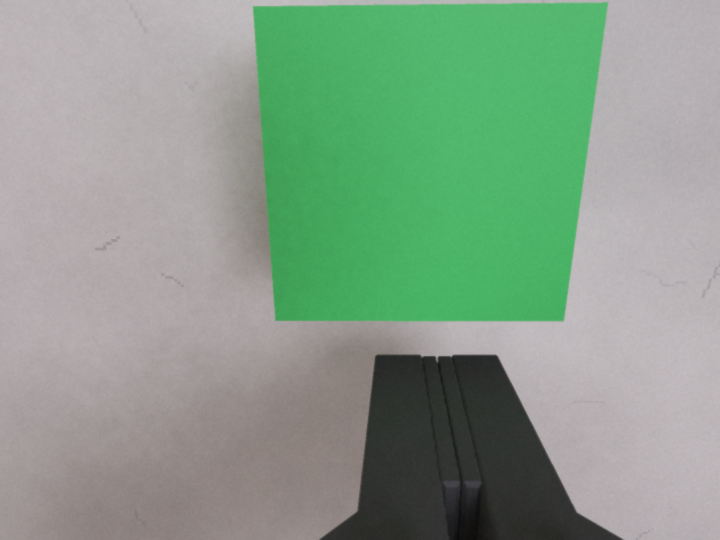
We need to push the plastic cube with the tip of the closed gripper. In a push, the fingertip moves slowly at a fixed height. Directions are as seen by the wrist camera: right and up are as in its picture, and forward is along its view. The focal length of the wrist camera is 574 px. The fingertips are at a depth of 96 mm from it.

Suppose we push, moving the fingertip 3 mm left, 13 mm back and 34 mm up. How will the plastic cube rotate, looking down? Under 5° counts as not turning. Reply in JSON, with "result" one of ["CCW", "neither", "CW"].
{"result": "neither"}

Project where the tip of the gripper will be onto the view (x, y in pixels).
(423, 190)

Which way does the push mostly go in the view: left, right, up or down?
up
